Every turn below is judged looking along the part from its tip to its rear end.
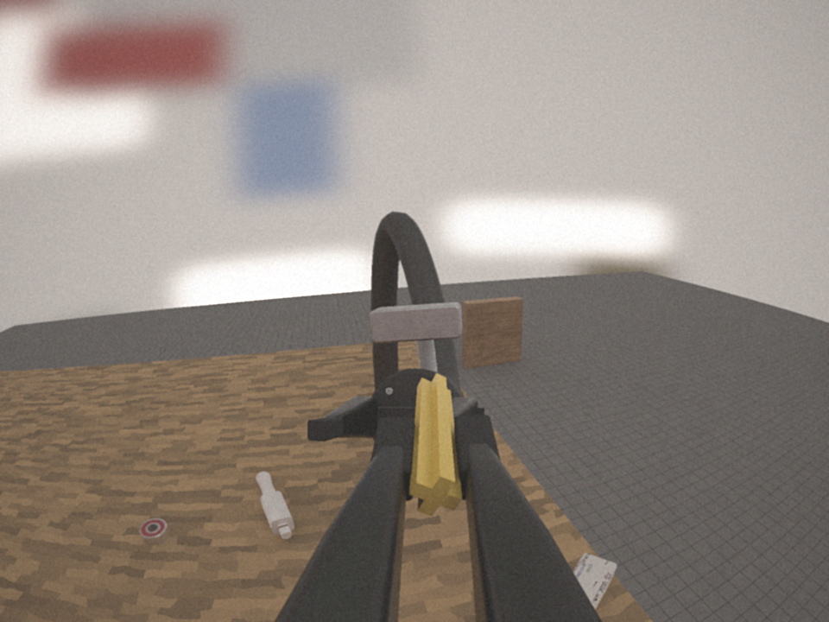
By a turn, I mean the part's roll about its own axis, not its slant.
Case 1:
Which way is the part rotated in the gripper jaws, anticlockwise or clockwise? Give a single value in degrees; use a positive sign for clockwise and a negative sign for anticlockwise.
-27.4

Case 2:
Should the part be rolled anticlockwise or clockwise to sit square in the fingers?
Clockwise
